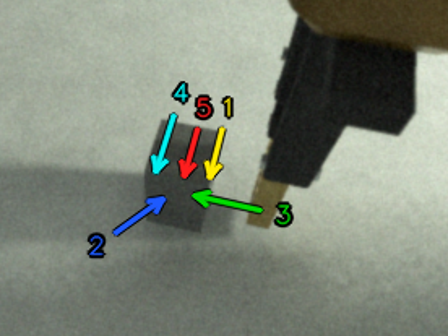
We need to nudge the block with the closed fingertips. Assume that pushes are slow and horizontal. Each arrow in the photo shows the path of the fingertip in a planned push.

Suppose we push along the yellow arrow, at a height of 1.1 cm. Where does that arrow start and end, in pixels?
From (222, 129) to (210, 176)

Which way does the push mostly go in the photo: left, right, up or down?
down

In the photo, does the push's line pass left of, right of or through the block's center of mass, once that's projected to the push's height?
Right of it

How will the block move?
It slides, and turns clockwise by about 25° (seen from above).
